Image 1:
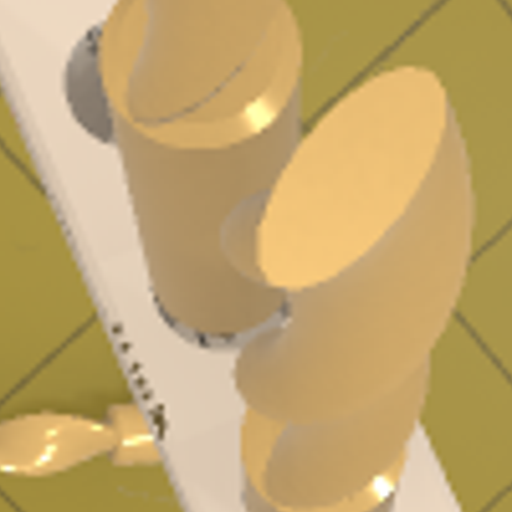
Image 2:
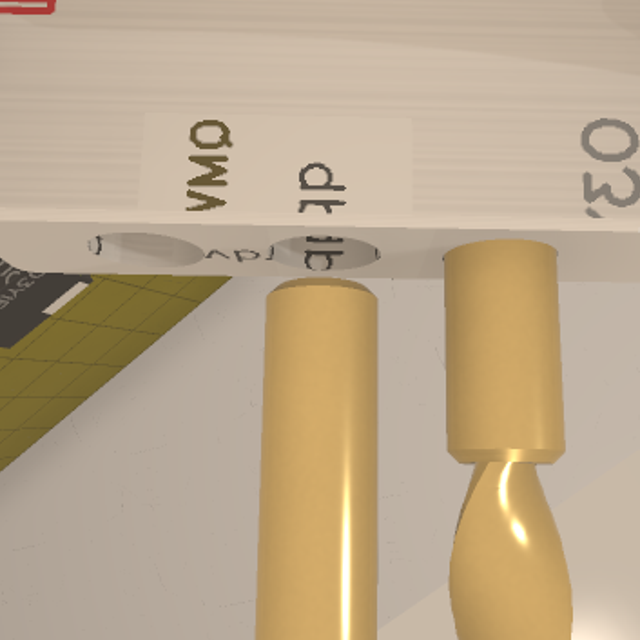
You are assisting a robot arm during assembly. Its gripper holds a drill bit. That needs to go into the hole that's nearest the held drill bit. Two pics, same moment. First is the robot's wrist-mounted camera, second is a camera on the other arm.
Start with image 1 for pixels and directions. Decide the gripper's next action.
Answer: It's lined up and straight, so slide it straight in.
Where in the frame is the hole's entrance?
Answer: (225, 279)
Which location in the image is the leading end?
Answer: (222, 266)
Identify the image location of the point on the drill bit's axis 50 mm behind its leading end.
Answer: (199, 50)
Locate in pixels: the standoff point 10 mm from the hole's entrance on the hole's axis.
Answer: (222, 247)
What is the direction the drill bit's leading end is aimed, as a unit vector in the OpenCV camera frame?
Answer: [0.04, 0.22, 0.97]
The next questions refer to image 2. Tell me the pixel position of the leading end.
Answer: (322, 289)
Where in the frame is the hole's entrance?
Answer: (323, 254)
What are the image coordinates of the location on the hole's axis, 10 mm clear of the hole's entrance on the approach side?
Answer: (322, 342)
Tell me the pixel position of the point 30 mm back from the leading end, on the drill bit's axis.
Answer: (317, 574)
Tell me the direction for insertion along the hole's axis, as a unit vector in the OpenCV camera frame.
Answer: [0.01, -0.98, 0.21]
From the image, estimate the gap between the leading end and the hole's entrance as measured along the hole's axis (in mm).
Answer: 4.0 mm
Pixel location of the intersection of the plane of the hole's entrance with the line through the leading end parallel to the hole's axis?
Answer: (323, 254)
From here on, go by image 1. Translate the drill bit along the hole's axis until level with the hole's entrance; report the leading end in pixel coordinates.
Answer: (223, 278)
